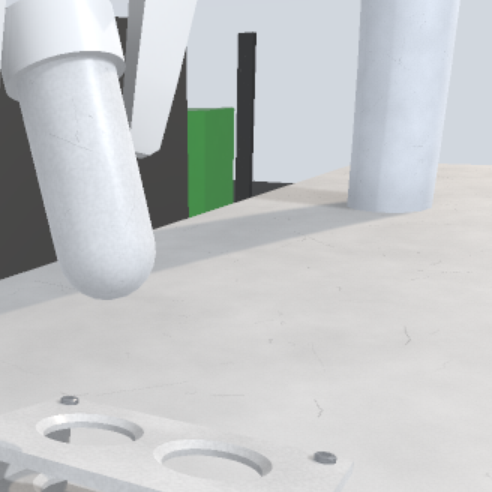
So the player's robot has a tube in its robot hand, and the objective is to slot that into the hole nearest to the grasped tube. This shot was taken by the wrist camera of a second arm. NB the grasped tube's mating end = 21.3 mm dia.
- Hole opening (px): (90, 428)
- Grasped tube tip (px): (117, 298)
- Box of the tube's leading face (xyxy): [108, 295, 126, 300]
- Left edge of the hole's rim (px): (44, 425)
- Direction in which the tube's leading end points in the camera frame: [0.23, 0.97, 0.10]
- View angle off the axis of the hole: 73°
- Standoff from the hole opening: 32 mm
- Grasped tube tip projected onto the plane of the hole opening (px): (107, 439)

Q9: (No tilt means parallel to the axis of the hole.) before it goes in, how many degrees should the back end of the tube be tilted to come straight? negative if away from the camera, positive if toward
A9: +7°

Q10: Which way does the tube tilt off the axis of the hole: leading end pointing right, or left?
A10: Right

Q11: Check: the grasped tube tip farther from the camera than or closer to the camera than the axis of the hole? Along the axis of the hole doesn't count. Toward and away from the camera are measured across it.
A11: Closer
